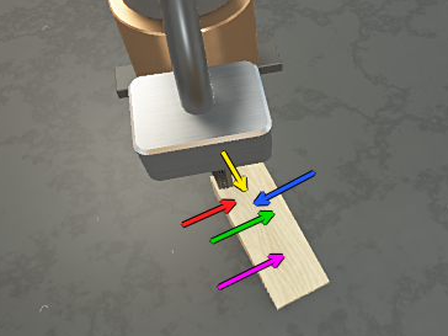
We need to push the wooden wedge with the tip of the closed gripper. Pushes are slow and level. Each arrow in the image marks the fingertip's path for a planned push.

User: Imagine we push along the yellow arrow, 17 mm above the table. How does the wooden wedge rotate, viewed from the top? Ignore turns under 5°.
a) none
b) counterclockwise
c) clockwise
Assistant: a
